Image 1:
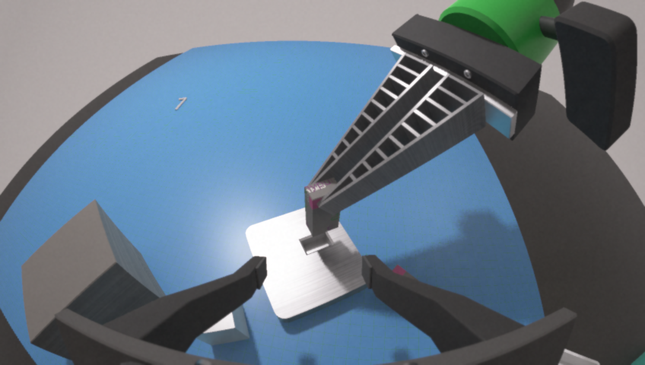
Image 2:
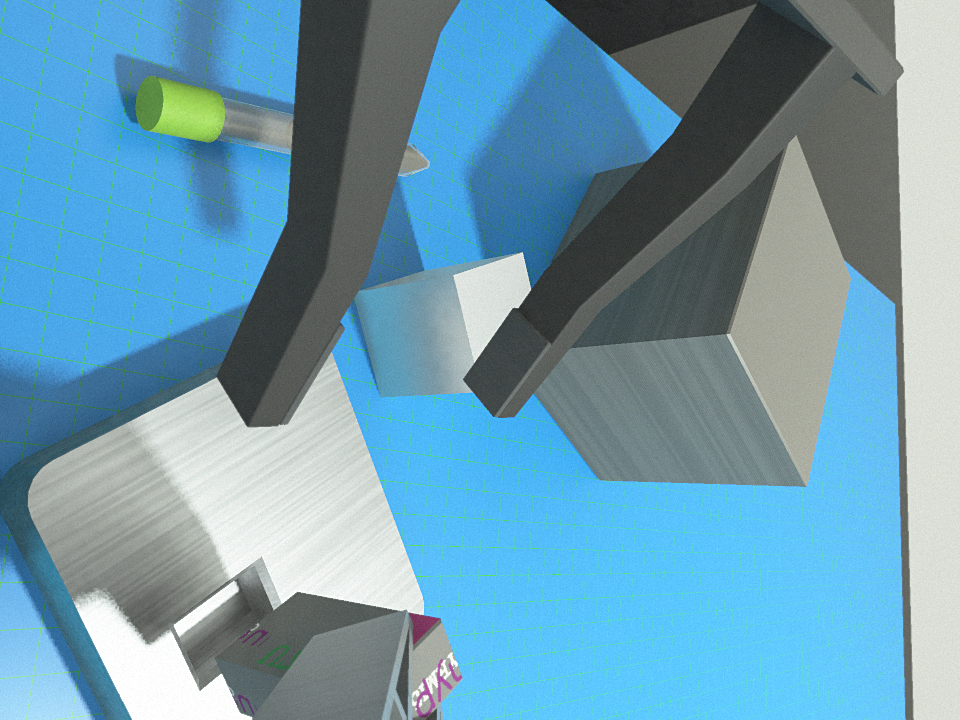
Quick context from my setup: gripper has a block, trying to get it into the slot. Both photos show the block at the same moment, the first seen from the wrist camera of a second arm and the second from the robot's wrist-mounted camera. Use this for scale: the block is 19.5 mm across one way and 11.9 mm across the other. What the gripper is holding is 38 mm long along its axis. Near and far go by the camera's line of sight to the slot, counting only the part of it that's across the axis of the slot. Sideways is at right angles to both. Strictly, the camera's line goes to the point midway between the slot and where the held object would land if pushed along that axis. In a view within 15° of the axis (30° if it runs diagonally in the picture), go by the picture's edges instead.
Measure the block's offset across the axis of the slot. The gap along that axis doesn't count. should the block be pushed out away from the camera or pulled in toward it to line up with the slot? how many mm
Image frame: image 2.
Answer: pushed out away from the camera, 2.8 mm
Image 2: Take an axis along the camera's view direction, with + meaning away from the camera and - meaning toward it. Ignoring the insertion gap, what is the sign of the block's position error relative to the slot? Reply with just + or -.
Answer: -
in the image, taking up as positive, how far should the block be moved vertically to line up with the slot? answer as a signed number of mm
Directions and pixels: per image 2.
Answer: +3.4 mm
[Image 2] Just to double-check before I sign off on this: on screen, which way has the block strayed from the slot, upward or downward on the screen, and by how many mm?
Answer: Downward, 3.4 mm
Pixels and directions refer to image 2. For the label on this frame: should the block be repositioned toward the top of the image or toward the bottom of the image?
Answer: Top
